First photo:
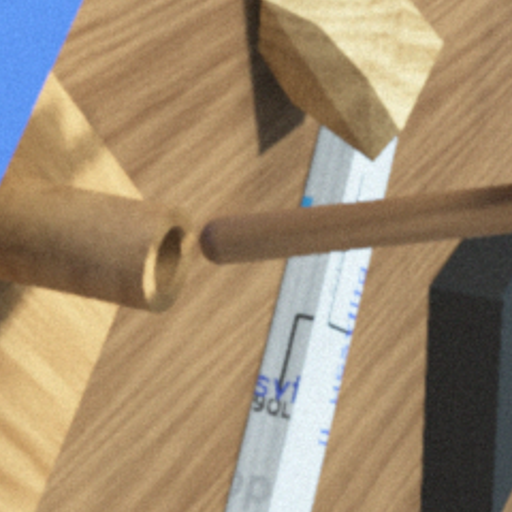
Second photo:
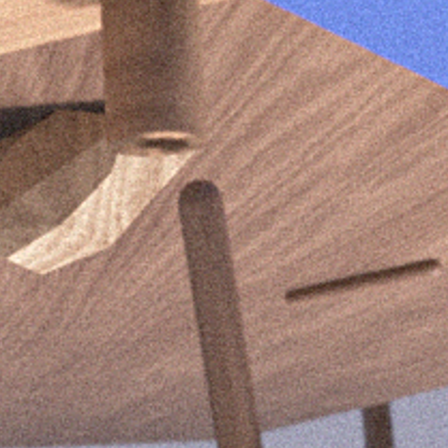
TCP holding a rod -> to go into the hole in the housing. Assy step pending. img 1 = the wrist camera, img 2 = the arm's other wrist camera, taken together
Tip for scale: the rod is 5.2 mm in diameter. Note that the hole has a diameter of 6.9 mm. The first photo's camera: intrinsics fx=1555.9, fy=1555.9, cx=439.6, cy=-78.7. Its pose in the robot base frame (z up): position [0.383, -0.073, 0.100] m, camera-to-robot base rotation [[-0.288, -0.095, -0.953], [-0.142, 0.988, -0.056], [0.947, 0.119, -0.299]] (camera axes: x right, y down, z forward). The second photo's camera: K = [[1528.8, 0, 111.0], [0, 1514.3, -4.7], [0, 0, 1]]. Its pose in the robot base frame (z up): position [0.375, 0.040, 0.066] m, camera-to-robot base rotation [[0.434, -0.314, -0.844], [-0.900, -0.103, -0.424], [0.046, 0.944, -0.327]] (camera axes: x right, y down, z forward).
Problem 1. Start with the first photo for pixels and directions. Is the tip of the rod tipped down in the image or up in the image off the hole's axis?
down
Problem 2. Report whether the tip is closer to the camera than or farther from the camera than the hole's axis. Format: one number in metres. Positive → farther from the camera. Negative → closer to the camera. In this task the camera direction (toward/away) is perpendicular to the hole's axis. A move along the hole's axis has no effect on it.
-0.004
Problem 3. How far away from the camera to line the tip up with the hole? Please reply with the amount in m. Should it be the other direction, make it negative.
+0.004
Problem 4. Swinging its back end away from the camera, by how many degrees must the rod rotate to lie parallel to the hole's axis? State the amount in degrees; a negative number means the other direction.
-12.5
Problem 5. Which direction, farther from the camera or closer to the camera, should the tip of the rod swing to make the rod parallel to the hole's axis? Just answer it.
farther
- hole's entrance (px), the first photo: (170, 260)
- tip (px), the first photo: (199, 243)
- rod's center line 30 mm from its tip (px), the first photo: (476, 212)
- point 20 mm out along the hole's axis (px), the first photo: (337, 294)
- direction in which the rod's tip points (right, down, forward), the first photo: [-0.99, 0.12, 0.02]
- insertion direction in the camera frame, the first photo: [-0.95, -0.12, 0.30]
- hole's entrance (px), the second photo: (157, 145)
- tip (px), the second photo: (196, 180)
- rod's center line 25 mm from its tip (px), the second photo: (231, 395)
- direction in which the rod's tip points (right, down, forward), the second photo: [-0.16, -0.99, -0.02]
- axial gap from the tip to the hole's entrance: 0.005 m
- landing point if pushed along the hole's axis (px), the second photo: (194, 140)
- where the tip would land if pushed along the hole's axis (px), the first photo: (161, 235)
